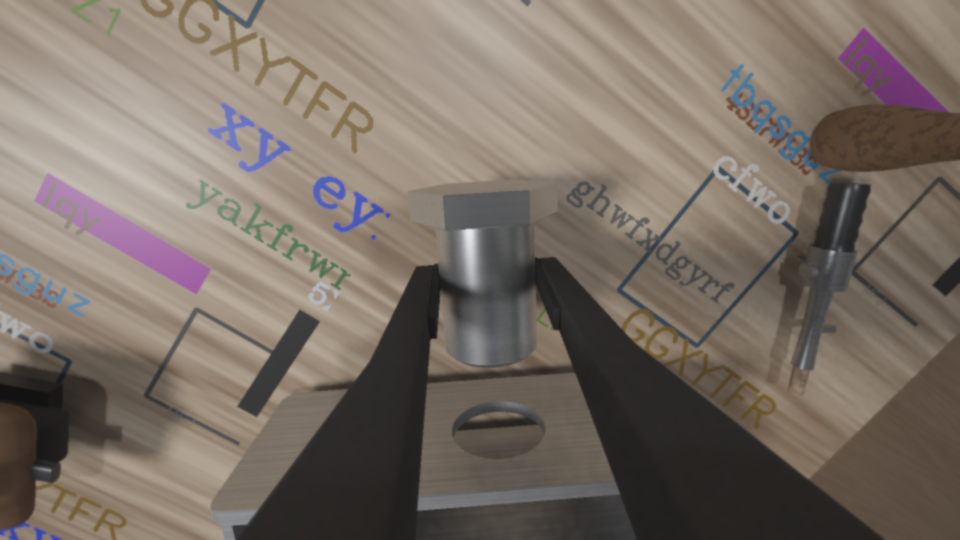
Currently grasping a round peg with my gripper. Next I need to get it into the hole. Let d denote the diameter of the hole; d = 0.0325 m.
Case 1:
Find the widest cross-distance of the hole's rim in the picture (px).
94
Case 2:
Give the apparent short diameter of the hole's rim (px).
57
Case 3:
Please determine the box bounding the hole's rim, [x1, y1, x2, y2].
[452, 401, 545, 458]
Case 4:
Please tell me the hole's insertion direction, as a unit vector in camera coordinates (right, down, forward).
[0.06, 0.96, 0.27]
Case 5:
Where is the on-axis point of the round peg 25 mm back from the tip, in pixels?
[487, 276]
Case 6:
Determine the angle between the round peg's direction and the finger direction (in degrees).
97
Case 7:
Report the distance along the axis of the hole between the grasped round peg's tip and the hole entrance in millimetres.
30 mm
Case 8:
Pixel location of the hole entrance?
[498, 427]
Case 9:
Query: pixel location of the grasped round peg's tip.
[491, 349]
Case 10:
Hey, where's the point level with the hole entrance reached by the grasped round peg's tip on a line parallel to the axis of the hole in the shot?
[495, 427]
